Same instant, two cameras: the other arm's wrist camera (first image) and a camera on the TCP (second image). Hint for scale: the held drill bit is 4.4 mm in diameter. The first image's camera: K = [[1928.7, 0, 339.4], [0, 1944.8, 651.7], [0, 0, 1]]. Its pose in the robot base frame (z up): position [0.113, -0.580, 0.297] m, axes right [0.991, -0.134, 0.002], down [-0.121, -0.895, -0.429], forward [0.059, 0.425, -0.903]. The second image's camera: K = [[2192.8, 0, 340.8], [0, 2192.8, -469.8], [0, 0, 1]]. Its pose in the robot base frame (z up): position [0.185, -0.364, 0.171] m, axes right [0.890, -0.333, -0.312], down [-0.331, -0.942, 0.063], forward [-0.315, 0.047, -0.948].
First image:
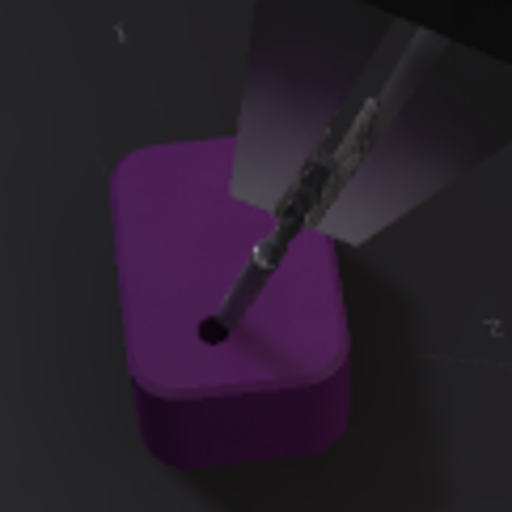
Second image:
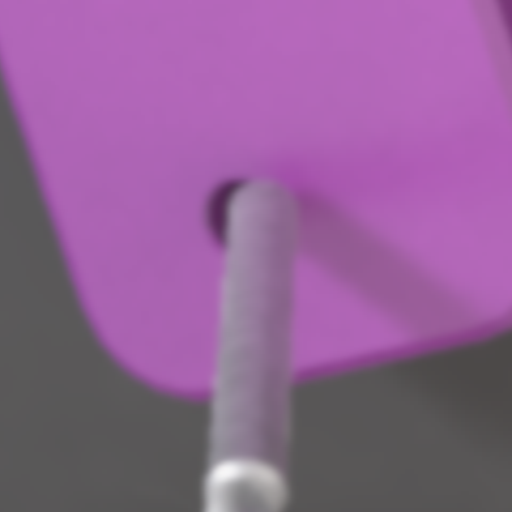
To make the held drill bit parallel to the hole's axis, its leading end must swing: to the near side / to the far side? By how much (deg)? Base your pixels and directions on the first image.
17° to the near side

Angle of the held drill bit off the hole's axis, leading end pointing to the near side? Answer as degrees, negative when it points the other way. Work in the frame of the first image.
-17

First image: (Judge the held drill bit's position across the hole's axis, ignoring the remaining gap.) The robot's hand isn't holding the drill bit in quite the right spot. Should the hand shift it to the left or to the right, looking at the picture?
It should shift it to the left.

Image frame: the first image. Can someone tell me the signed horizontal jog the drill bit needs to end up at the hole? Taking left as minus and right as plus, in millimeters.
-2.7 mm

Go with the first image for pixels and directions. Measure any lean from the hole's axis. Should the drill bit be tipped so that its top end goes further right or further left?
left

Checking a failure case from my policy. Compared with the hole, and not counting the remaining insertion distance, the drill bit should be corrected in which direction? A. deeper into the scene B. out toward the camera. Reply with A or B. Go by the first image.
B

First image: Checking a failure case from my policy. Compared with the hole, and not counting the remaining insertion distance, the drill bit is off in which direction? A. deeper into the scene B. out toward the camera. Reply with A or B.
A
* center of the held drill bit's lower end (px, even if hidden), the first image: (229, 316)
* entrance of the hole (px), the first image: (213, 330)
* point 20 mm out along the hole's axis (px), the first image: (206, 254)
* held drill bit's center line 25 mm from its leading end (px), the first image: (263, 261)
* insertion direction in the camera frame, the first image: [0.00, 0.43, 0.90]
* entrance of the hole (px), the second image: (242, 220)
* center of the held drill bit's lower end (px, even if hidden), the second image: (264, 205)
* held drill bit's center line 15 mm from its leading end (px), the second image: (255, 348)
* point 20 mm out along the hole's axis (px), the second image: (120, 343)
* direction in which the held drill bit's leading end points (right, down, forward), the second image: [0.00, -0.27, 0.96]
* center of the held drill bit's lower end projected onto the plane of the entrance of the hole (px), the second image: (273, 196)
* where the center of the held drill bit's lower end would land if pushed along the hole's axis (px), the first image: (230, 323)
